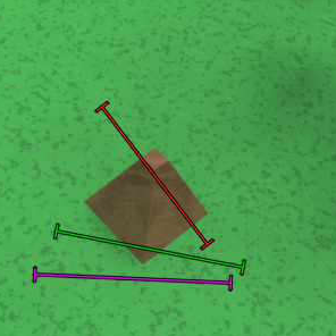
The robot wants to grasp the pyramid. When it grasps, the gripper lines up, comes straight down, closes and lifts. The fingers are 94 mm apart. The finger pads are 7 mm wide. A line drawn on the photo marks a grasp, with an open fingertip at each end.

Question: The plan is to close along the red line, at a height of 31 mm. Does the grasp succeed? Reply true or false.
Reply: true
